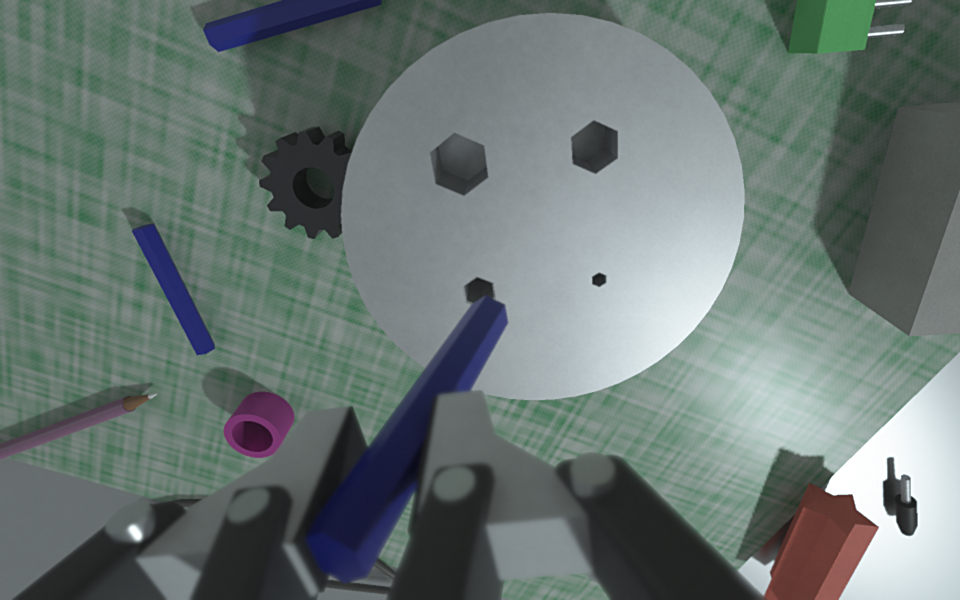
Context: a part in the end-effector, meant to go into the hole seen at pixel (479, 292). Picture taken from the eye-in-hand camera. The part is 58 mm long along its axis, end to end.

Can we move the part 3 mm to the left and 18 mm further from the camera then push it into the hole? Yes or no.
No. Swing the part's back end 16.5° to the right and 3.7° nearer to the camera, pivoting on its tip. Turn it 2.2° clockwise, as seen from its back end. Then make that move, and slide it straight in.
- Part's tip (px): x=489, y=313
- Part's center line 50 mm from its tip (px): x=369, y=501
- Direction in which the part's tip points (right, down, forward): [0.31, -0.46, 0.83]
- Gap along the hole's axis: 46 mm
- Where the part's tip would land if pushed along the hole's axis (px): x=493, y=240
